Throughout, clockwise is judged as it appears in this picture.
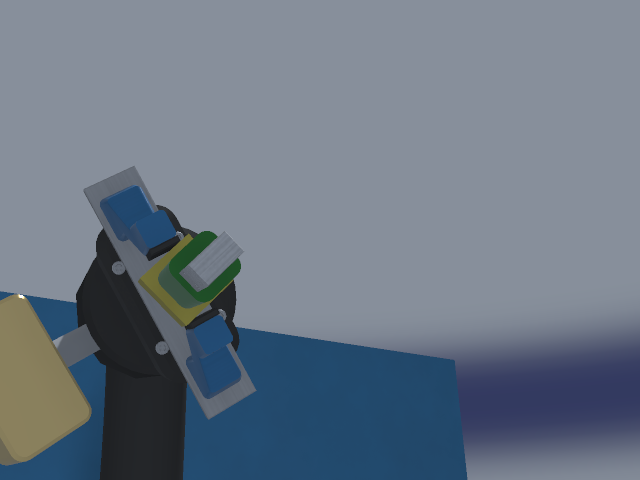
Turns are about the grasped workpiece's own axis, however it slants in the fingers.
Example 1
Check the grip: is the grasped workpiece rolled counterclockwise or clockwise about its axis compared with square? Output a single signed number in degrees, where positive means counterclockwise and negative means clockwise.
+15
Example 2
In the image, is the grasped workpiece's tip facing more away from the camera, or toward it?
toward
